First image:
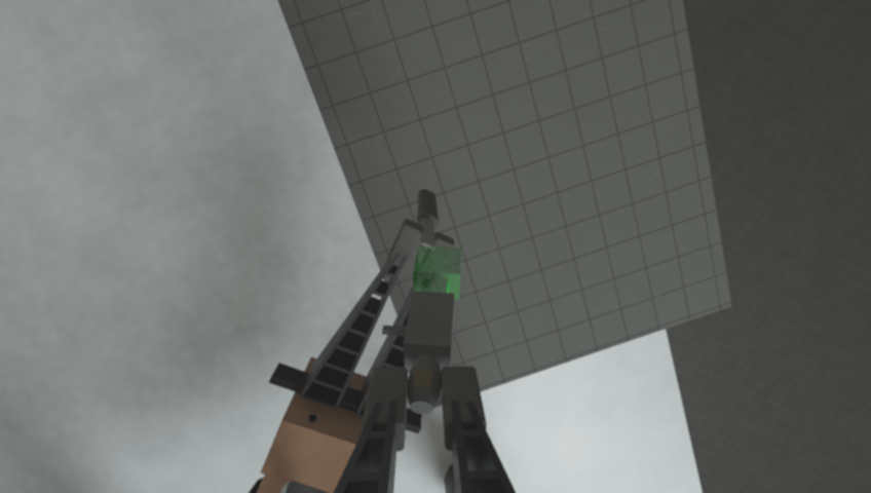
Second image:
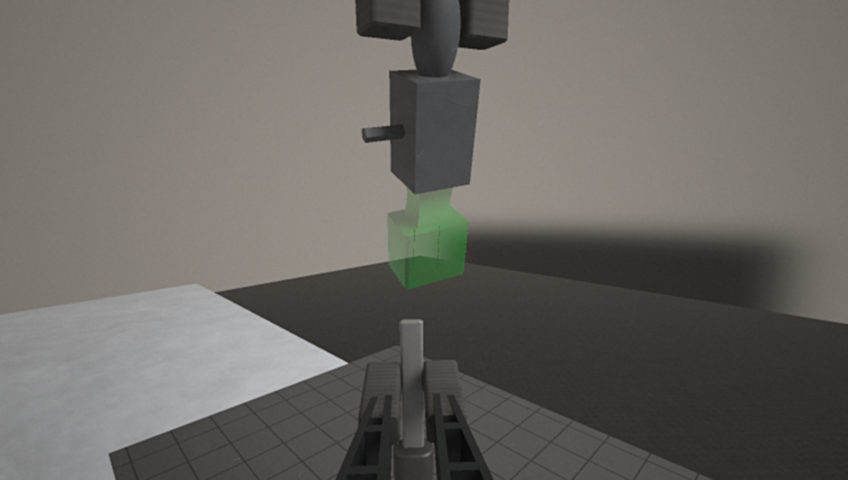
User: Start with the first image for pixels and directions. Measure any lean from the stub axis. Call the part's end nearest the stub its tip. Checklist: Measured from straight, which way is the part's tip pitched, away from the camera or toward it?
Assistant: The tip is pitched 17.1° toward the camera.
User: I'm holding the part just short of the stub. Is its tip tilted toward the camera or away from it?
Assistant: Toward the camera.
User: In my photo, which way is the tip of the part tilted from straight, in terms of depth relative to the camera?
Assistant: Toward the camera
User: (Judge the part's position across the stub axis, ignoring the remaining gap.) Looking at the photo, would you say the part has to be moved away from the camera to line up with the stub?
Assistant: No
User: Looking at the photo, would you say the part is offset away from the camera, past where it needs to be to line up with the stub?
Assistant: Yes
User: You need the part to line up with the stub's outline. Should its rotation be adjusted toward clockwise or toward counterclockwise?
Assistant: It should be adjusted toward clockwise.
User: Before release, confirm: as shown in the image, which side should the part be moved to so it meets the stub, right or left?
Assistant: Left
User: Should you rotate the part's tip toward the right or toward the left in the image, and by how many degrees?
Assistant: Toward the left, 7.3°
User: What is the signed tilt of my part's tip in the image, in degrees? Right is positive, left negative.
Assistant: 7.3°
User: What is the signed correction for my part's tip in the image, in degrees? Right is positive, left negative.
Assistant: -7.3°
